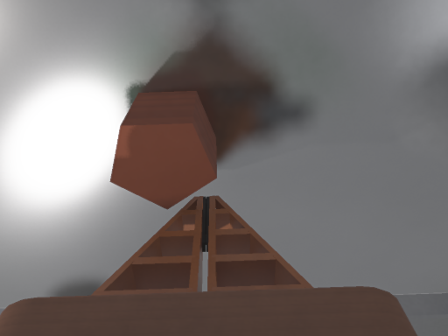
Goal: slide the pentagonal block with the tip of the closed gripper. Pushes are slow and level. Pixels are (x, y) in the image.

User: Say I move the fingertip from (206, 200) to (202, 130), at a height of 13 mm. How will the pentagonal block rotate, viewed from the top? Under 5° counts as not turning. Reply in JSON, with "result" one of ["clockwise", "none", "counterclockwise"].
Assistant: {"result": "counterclockwise"}
